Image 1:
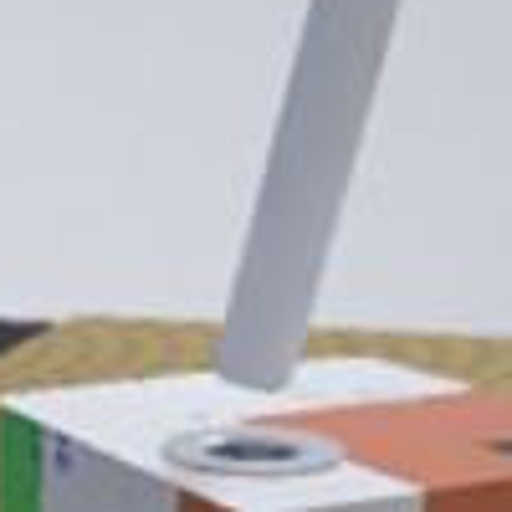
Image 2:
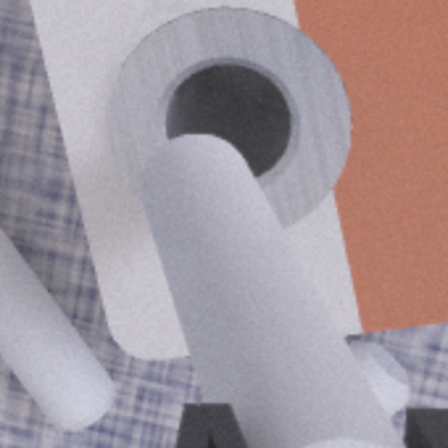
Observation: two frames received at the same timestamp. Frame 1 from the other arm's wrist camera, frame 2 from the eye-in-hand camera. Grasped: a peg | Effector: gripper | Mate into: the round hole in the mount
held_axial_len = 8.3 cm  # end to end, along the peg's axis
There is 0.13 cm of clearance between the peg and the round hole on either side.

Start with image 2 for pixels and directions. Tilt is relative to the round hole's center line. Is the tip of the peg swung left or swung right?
It's swung left.
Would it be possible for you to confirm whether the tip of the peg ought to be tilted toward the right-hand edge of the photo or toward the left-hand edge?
It ought to be tilted toward the right-hand edge.
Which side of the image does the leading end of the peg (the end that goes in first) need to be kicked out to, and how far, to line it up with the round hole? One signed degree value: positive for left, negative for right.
-12.1°
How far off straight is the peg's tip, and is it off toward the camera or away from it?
4.8°, away from the camera
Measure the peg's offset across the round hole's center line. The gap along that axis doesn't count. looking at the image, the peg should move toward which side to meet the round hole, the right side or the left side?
the right side
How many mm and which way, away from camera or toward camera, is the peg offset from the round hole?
4.3 mm away from the camera.
